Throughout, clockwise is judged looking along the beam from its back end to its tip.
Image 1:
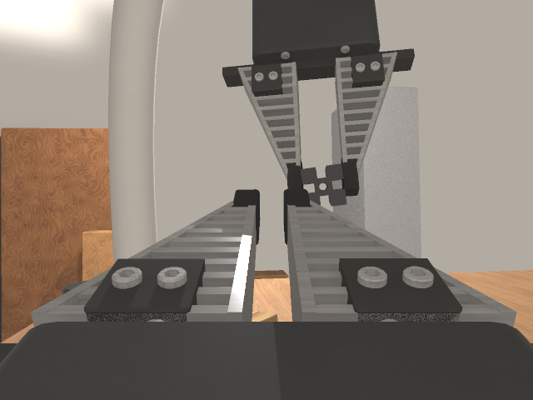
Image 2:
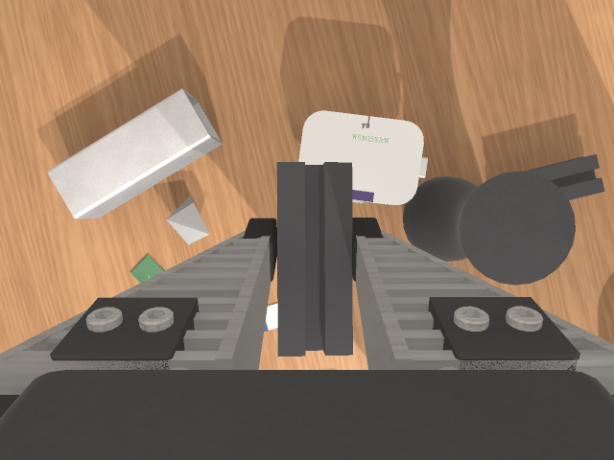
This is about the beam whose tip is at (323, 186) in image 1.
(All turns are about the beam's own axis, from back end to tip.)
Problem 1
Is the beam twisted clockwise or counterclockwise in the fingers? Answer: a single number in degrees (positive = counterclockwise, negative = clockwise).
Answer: -4.3
